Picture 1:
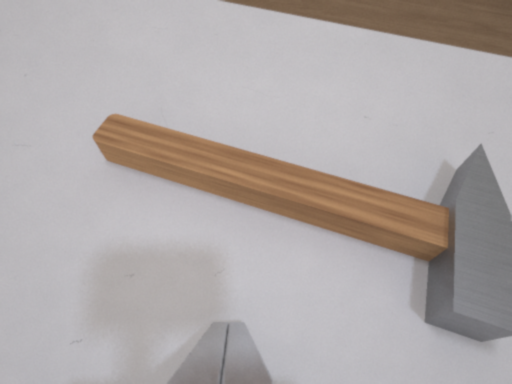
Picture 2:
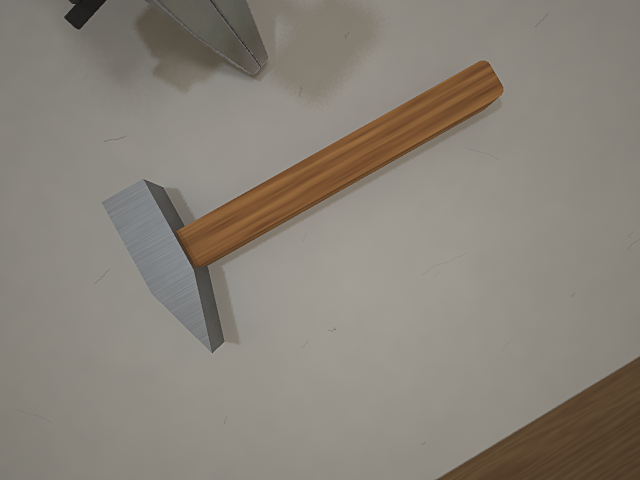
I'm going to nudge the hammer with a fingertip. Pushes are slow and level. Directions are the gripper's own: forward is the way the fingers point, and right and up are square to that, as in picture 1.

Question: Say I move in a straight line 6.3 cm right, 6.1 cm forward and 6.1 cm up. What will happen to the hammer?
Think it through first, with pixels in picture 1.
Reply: The push goes from (228, 327) to (343, 168).
In picture 1, it goes mostly up.
The center of mass is at (440, 238). Projected to the push's height, it's at (433, 243).
The push's line passes left of the center of mass.
Pushing up, left of the center of mass, turns it clockwise.
Answer: It slides, and turns clockwise by about 35° (seen from above).
